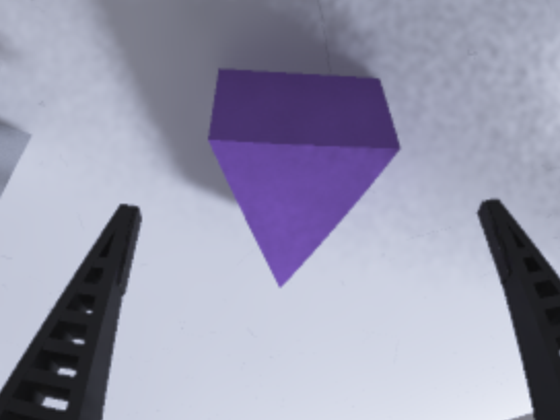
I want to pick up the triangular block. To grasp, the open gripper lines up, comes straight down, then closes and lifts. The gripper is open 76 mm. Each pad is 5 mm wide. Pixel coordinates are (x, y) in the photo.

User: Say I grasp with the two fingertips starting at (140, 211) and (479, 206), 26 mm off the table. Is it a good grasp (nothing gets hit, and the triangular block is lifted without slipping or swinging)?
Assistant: No
